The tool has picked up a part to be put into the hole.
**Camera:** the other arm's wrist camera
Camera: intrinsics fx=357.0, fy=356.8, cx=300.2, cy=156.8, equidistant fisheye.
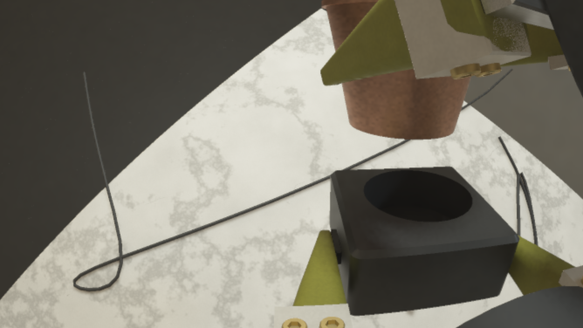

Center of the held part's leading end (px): x=401, y=124
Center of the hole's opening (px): x=418, y=192
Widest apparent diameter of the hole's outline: 109 px
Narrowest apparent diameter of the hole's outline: 50 px
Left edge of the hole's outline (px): x=364, y=186
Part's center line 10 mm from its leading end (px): x=403, y=97
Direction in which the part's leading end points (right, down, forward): [0.01, 0.94, 0.34]
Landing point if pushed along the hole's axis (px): x=396, y=182
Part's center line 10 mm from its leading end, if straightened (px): x=403, y=97

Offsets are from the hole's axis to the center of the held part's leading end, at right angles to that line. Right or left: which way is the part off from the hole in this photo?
It's off to the left.

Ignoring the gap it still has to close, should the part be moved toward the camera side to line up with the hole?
Yes

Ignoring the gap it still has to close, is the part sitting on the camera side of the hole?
No

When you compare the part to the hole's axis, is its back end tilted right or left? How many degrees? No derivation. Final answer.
0 degrees

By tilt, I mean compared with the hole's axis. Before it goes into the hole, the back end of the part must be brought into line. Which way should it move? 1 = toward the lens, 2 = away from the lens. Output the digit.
1
